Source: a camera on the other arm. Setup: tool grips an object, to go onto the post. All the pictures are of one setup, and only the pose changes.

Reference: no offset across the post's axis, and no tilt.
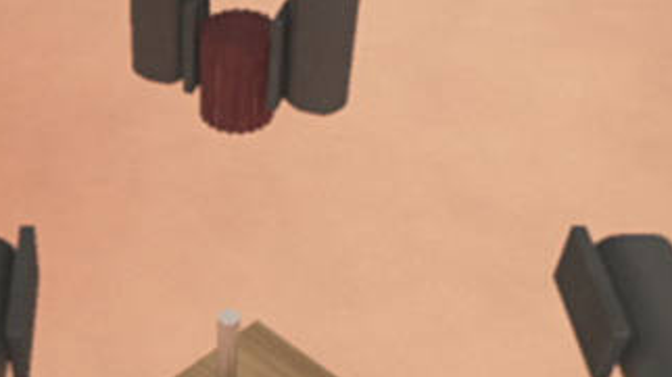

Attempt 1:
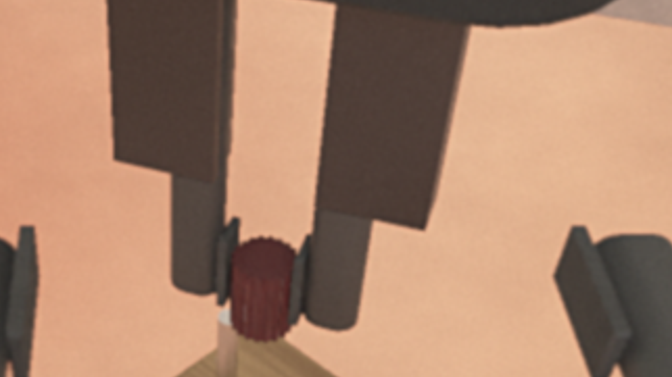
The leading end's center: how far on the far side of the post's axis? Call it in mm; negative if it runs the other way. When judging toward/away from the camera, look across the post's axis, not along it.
-3.4
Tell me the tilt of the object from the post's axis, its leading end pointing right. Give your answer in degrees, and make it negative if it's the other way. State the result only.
0.2
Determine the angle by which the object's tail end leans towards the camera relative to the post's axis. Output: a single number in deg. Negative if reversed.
0.5
